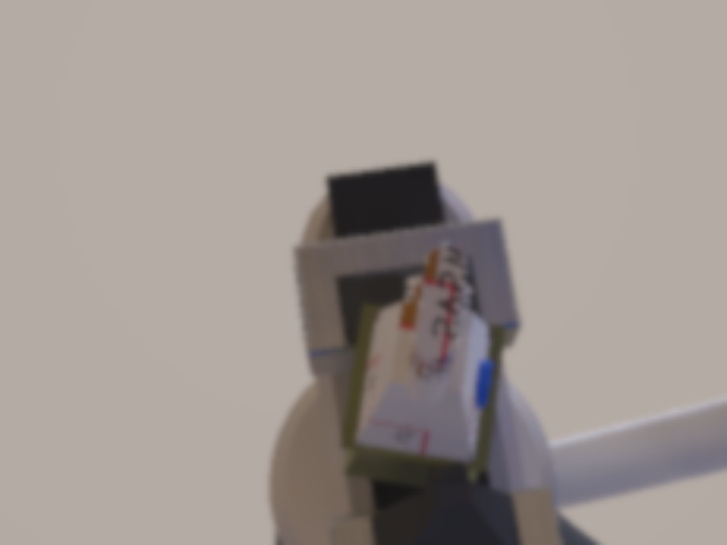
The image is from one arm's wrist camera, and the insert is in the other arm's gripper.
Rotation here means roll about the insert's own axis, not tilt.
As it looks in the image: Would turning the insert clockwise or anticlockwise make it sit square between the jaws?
anticlockwise

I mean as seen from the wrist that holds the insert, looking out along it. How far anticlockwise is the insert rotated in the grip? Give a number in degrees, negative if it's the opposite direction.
17

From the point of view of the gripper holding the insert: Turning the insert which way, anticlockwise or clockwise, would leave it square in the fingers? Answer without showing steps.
clockwise

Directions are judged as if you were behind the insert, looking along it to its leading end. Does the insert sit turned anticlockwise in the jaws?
yes
